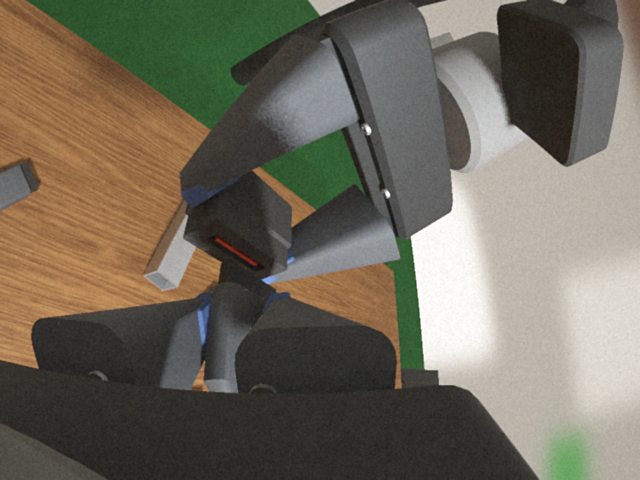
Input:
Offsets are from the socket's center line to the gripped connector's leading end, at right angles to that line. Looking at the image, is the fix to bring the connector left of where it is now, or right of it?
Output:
The fix is to bring it left.
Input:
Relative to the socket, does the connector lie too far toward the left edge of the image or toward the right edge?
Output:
It lies too far toward the right edge.
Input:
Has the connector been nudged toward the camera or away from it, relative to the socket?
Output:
Away from it
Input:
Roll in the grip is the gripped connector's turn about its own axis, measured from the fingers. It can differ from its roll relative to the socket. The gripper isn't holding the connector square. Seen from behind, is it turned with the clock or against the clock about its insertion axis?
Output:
It's turned against the clock.
